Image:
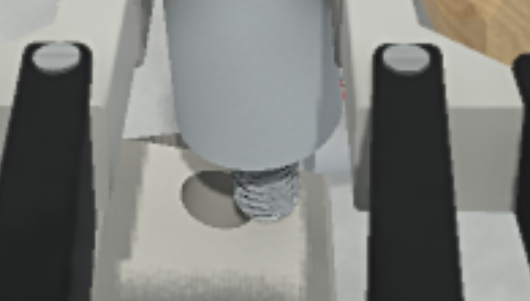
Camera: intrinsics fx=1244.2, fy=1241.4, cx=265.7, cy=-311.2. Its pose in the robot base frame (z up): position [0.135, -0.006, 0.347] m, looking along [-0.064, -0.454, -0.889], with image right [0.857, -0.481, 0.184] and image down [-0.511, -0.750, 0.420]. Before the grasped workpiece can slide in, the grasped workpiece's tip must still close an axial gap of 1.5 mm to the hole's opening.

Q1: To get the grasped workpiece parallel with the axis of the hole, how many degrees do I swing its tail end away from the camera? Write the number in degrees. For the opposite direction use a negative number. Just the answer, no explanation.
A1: 9
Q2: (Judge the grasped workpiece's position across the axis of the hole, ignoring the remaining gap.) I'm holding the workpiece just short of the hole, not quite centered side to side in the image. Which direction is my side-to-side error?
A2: Rightward.
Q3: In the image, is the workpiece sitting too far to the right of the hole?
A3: Yes
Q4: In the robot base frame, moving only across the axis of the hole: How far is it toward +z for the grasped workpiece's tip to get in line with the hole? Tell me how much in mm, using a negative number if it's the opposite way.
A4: -0.6
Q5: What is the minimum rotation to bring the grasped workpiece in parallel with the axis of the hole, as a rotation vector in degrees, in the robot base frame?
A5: [-2, 1, -17]
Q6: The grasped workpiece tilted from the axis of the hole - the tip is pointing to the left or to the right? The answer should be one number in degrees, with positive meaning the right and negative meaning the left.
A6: 15
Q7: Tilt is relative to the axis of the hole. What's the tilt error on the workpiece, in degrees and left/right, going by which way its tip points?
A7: 15° right
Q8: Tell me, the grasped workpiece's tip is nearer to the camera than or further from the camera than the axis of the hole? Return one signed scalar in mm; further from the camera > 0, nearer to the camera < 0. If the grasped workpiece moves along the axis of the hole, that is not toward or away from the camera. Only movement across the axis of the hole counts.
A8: 2.1
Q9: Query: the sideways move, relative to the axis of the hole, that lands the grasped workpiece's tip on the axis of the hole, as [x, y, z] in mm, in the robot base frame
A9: [-5.3, 4.8, -0.6]
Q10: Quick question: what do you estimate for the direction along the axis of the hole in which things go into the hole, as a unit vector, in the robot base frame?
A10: [-0.67, -0.74, 0.04]
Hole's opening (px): (218, 198)
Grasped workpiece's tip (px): (268, 195)
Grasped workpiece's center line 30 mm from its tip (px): (252, 40)
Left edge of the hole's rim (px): (181, 187)
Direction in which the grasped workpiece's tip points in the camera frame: [0.07, 0.89, 0.44]
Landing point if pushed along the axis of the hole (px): (265, 202)
